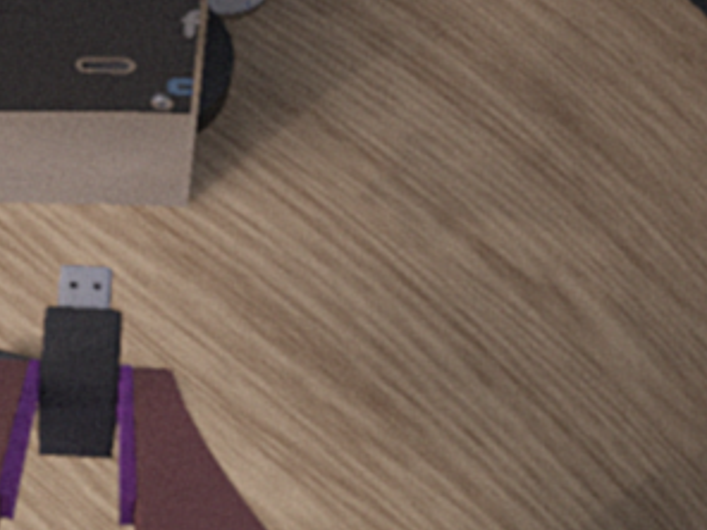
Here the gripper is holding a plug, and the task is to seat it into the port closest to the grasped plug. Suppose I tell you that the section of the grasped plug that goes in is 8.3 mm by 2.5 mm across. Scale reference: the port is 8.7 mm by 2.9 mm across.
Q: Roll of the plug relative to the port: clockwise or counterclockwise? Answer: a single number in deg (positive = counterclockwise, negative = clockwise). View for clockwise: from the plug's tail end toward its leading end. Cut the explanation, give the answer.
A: -5
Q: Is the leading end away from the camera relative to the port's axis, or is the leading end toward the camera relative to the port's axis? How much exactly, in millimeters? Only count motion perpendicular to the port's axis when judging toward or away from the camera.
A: away, 0.4 mm
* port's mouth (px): (105, 65)
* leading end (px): (86, 267)
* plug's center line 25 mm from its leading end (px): (77, 427)
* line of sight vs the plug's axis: 72 degrees
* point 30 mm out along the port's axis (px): (94, 222)
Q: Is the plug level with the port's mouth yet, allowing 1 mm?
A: no
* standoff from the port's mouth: 37.5 mm
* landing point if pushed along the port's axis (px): (101, 66)
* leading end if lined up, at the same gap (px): (91, 267)
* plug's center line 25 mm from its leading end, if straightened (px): (77, 427)
